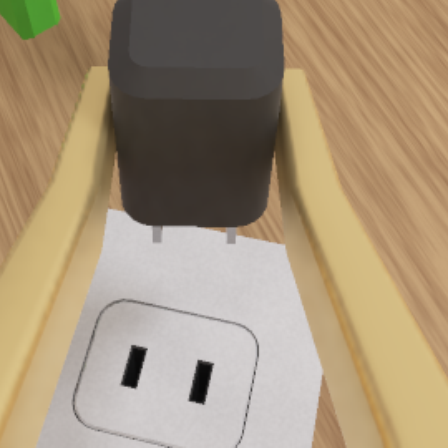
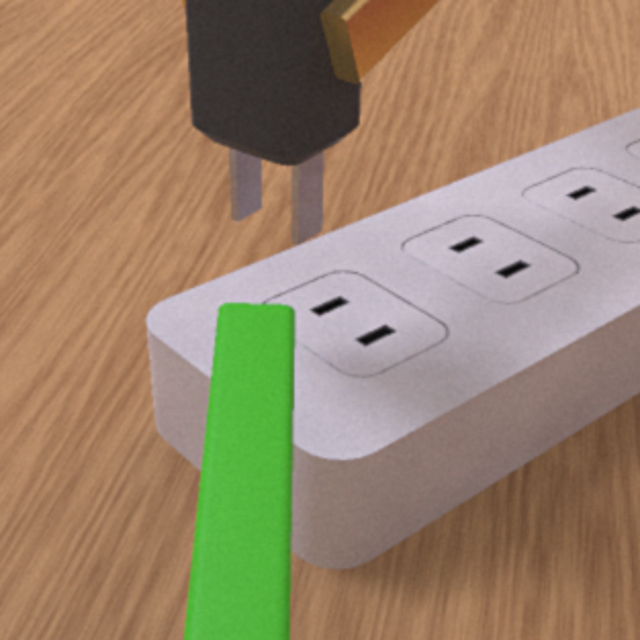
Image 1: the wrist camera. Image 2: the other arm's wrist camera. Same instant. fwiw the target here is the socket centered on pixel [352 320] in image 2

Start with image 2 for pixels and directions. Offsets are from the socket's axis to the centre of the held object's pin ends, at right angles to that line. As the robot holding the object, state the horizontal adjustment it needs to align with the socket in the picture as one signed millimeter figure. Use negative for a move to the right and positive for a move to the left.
-13.5 mm
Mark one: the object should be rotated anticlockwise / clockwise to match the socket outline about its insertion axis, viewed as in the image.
clockwise
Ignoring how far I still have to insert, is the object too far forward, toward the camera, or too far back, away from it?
It's too far forward.
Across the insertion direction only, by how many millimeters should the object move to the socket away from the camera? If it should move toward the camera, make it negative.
+10.3 mm
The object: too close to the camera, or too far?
Too close
